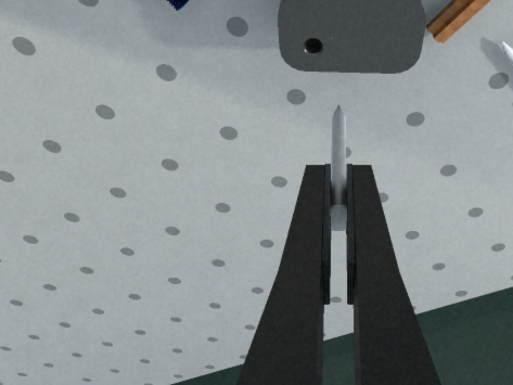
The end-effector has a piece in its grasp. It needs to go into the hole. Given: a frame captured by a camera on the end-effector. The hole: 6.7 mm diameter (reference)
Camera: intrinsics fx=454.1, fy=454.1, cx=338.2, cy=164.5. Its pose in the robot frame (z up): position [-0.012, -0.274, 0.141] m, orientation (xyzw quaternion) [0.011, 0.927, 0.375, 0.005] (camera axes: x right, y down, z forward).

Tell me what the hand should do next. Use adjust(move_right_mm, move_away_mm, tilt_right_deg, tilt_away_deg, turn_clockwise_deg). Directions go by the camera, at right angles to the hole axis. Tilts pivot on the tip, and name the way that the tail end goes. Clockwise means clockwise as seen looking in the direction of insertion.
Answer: adjust(-9.9, 3.6, 0, 0, 0)
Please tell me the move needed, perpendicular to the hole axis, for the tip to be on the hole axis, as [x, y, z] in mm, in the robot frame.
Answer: [10.2, 2.8, 0.0]
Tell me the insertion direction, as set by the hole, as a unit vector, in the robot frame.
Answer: [0.00, 0.00, -1.00]
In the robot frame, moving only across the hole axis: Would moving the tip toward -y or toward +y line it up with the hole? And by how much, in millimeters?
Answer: 2.8 mm +y
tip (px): [338, 105]
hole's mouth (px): [313, 47]
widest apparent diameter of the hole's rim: 17 px
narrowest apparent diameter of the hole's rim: 15 px
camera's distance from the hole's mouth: 18.6 cm
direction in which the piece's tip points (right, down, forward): [0.00, -0.70, 0.72]
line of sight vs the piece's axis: 36.6°
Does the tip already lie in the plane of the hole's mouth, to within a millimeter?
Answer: no
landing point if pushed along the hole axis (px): [338, 40]
